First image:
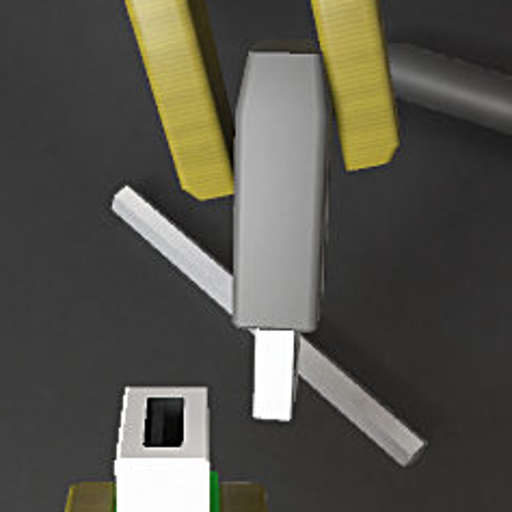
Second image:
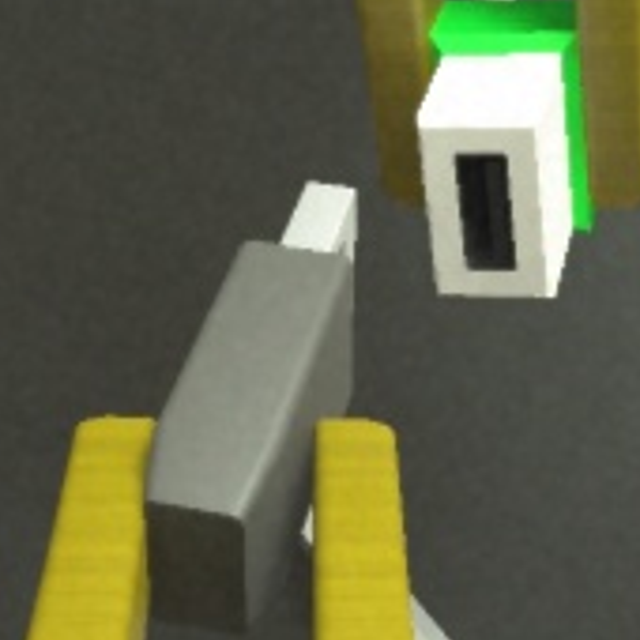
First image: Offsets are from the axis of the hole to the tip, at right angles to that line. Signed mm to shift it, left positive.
13.9 mm
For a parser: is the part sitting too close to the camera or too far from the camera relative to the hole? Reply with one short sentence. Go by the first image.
It is too far from the camera.
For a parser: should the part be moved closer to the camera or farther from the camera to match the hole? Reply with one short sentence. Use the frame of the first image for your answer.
It should be moved closer to the camera.
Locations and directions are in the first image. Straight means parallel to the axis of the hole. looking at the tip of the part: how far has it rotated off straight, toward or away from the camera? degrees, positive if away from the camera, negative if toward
-3°
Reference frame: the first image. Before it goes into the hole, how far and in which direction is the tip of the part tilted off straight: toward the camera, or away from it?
3° toward the camera
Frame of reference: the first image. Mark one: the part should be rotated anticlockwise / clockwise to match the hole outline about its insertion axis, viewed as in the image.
anticlockwise
